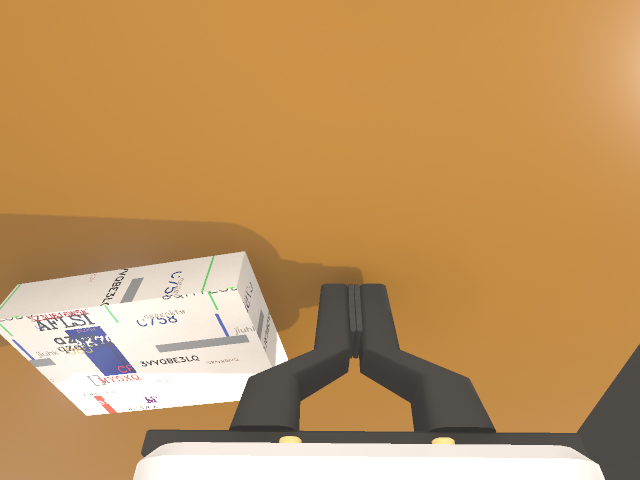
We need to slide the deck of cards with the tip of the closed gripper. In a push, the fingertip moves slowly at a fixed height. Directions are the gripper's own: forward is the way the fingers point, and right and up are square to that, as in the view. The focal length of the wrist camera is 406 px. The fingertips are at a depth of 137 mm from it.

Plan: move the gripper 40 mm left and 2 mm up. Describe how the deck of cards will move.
It slides, and turns counterclockwise by about 10° (seen from above).

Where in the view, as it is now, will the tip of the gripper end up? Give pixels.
(232, 294)

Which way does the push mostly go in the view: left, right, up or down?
left

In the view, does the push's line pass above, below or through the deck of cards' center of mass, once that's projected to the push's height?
Above it

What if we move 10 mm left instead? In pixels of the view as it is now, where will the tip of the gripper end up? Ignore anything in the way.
(321, 299)

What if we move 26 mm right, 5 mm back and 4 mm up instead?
(434, 308)

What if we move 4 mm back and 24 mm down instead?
(348, 345)
